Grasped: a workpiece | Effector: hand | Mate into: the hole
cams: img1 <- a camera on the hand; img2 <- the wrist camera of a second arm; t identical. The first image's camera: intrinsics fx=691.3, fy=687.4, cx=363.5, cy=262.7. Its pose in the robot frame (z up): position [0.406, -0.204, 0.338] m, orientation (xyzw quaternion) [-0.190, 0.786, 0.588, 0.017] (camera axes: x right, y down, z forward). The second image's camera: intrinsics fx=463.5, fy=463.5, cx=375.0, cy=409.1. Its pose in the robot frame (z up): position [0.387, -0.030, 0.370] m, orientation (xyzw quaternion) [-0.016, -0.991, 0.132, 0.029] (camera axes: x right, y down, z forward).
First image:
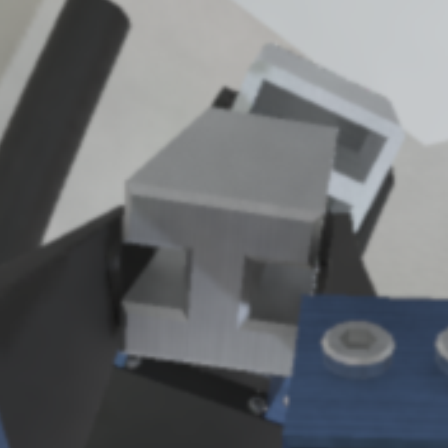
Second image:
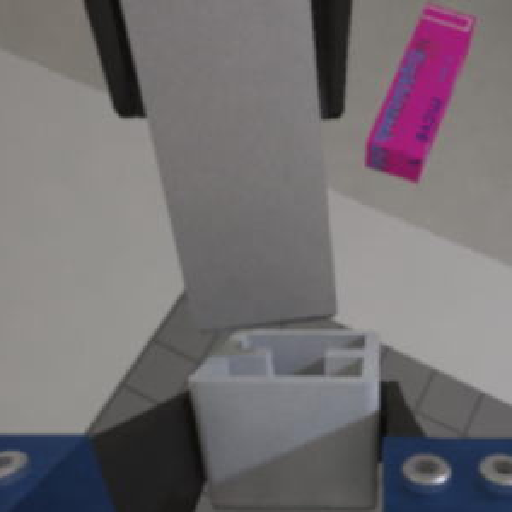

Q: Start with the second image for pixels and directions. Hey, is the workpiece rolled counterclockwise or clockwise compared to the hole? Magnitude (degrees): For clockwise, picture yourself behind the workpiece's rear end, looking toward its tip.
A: counterclockwise, 17 deg

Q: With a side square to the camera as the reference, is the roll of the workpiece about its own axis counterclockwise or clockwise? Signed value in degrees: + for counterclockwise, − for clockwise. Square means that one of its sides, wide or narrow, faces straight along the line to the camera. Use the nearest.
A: +2

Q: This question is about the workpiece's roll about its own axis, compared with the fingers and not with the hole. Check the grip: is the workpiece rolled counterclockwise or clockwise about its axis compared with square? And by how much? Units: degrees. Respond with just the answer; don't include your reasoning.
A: clockwise, 7 deg
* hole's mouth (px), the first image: (298, 168)
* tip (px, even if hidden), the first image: (267, 177)
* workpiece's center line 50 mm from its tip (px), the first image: (219, 282)
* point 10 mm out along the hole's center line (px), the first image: (297, 182)
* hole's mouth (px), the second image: (297, 352)
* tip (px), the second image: (264, 312)
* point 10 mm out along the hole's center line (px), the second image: (293, 305)
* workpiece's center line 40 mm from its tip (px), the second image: (226, 69)
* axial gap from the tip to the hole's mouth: 9 mm
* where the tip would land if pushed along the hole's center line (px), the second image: (268, 355)
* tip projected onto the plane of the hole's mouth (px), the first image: (270, 165)
